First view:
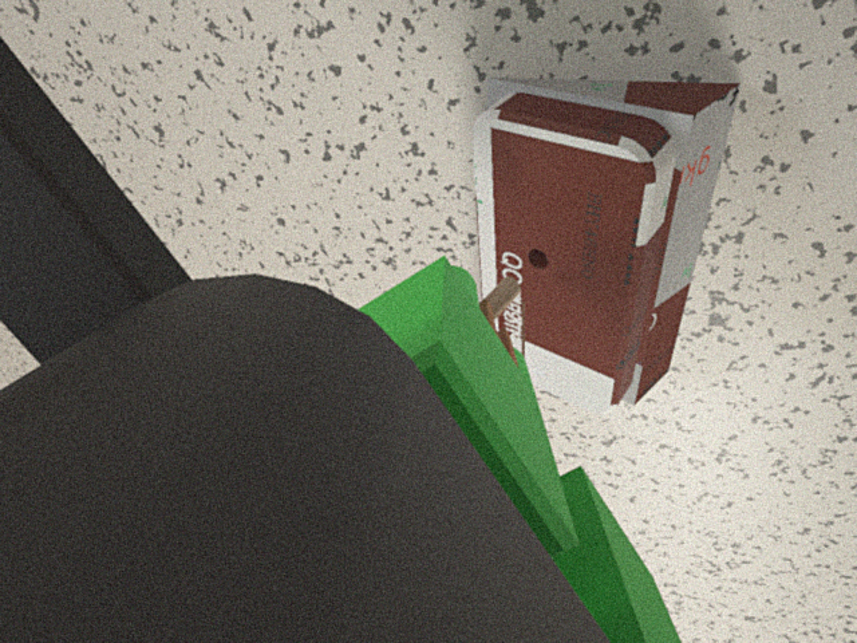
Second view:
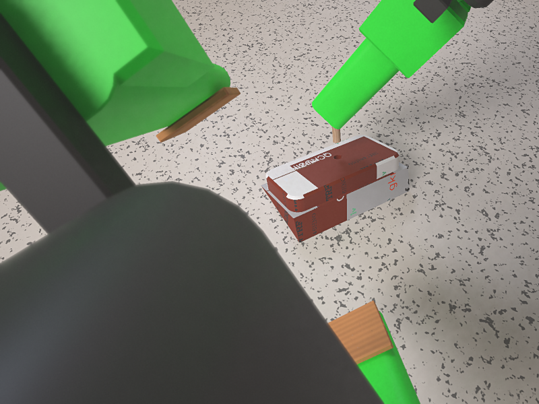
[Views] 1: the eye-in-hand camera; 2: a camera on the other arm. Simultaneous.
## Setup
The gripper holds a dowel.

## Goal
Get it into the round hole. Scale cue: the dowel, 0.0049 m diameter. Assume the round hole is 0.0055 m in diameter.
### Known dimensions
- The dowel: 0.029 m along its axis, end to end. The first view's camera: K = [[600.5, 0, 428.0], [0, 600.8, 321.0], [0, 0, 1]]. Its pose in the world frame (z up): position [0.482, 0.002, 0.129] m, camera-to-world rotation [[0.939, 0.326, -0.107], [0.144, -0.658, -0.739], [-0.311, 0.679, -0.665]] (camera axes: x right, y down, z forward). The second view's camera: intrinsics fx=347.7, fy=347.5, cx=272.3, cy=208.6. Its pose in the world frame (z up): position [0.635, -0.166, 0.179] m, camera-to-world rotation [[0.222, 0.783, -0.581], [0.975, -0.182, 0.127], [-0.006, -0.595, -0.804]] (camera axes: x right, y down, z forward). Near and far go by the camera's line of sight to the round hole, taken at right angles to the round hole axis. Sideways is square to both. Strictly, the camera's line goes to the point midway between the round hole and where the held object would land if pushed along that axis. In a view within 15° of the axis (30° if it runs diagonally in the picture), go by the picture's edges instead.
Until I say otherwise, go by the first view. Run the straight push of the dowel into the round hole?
Yes. It's lined up and straight, so guide it straight in.

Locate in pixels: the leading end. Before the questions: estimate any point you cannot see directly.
[511, 285]

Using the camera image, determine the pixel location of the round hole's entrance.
[537, 258]

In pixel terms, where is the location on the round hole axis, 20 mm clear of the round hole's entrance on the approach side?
[490, 308]

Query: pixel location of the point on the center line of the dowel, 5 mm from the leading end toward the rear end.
[499, 298]

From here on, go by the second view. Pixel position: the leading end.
[336, 141]

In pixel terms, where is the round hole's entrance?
[337, 156]

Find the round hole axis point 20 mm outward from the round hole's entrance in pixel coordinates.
[336, 128]

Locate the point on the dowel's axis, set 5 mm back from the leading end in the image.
[336, 133]

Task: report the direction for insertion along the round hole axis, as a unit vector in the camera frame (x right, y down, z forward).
[0.16, 0.80, 0.58]

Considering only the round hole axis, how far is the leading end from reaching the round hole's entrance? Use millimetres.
11.3 mm

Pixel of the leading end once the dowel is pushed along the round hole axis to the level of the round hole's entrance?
[337, 156]

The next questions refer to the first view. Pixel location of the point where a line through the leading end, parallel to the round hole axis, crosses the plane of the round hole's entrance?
[537, 258]

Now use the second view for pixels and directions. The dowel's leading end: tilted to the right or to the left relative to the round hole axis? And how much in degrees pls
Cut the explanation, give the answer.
0 degrees

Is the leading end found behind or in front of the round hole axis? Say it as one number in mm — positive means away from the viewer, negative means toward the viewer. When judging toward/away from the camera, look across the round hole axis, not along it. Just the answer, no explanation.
0.0
